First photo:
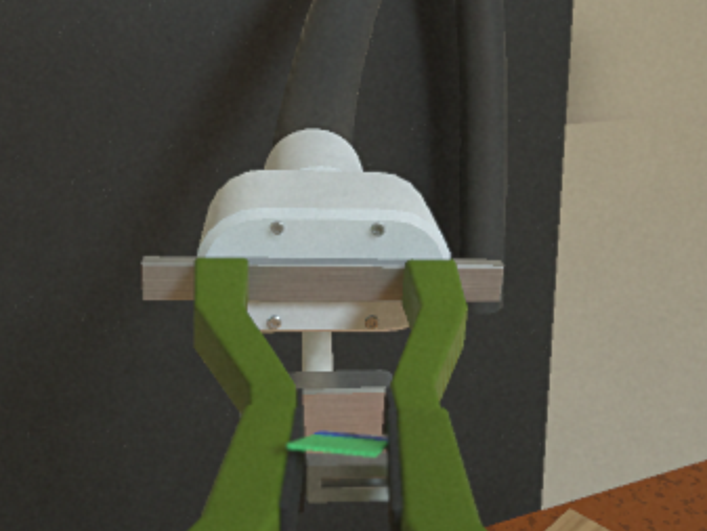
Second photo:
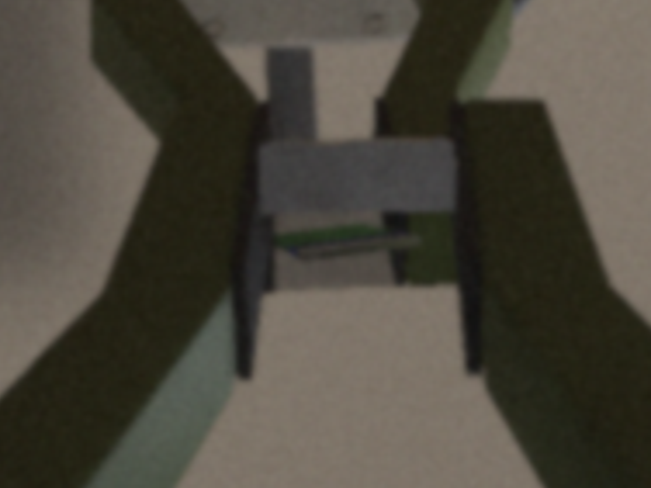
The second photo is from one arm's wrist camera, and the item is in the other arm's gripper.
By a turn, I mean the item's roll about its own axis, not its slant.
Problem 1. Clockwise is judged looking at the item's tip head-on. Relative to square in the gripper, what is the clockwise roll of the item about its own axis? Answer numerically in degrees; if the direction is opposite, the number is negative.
-3.9
